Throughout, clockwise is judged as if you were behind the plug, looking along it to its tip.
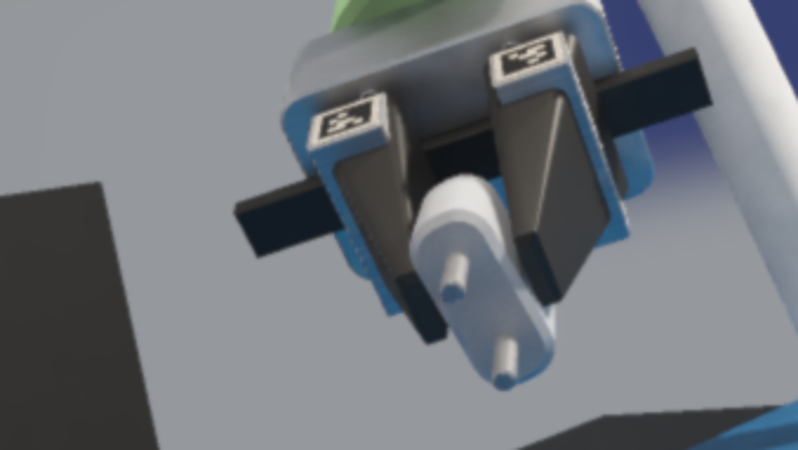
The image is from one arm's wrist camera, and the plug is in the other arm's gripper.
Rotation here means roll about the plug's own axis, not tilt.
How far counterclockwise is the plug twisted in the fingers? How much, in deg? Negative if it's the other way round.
-9

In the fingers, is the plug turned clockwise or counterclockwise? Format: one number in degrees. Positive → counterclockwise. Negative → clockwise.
-9
